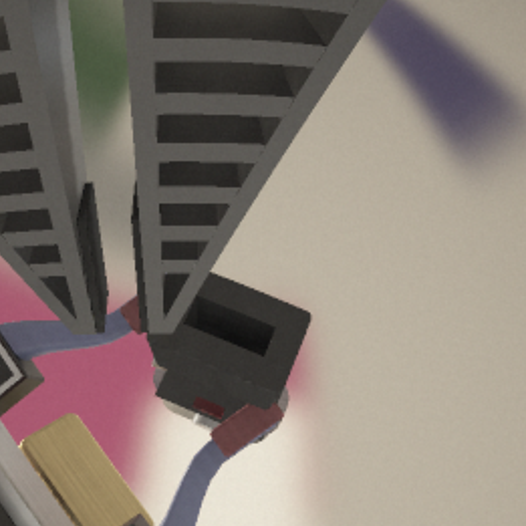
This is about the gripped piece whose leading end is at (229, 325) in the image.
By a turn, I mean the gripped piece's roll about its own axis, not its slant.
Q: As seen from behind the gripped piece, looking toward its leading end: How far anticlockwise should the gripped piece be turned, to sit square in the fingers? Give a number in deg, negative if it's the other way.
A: +31
